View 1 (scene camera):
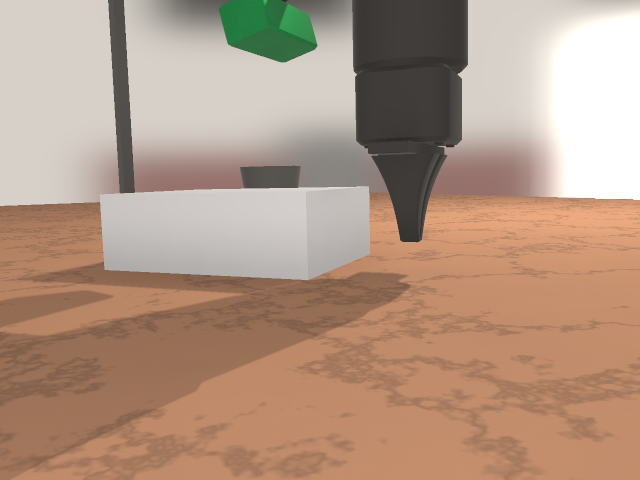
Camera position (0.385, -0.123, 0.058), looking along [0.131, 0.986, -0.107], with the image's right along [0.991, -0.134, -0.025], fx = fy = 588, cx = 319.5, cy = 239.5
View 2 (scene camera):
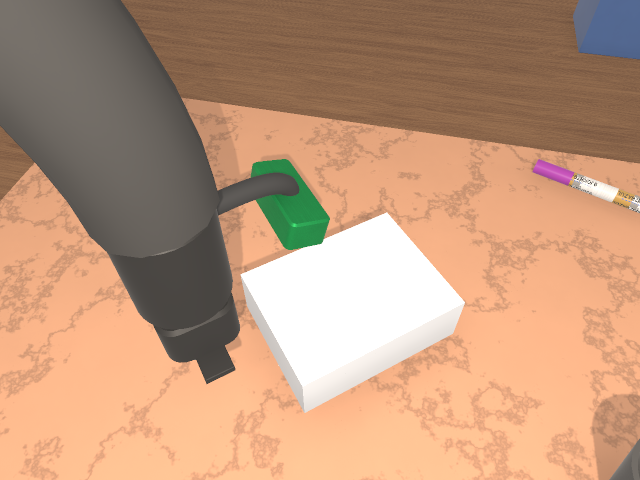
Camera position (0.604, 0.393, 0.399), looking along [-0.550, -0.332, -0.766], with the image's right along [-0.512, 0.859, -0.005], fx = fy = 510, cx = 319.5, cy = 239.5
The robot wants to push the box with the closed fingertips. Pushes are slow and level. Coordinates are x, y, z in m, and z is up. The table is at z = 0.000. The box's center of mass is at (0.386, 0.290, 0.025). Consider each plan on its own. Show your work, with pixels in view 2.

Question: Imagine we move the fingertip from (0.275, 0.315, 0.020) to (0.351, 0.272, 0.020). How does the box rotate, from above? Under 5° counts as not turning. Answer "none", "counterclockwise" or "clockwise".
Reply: Center of mass: (349, 304)
Path: (426, 235) to (349, 271)
Looking along the push, its line passes 0.033 m right of the center of mass.
Pushing on the right turns it counterclockwise.
Answer: counterclockwise

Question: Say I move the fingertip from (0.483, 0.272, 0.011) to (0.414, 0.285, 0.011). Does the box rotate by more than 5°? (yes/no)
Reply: Center of mass: (349, 304)
Path: (269, 393) to (328, 335)
Looking along the push, its line passes 0.001 m right of the center of mass.
That leaves almost no lever to turn it.
Answer: no

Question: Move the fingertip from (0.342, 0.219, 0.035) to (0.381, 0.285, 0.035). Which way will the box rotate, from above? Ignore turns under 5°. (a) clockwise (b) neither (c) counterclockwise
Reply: Center of mass: (349, 304)
Path: (305, 232) to (347, 291)
Looking along the push, its line passes 0.002 m left of the center of mass.
That leaves almost no lever to turn it.
Answer: b

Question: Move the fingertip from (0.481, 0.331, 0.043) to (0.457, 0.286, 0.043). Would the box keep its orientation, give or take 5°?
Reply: Center of mass: (349, 304)
Path: (336, 414) to (300, 357)
Looking along the push, its line passes 0.064 m left of the center of mass.
Pushing on the left turns it clockwise.
Answer: No

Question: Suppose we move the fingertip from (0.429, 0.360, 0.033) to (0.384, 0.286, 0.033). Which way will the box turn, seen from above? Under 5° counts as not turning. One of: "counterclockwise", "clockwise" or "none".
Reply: Center of mass: (349, 304)
Path: (403, 379) to (347, 295)
The line of the push goes through the center of mass.
That leaves almost no lever to turn it.
Answer: none

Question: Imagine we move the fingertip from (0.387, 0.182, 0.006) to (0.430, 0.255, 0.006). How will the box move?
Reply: Center of mass: (349, 304)
Path: (249, 268) to (288, 336)
Looking along the push, its line passes 0.056 m right of the center of mass.
Pushing on the right turns it counterclockwise.
Answer: It slides, and turns counterclockwise by about 35° (seen from above).
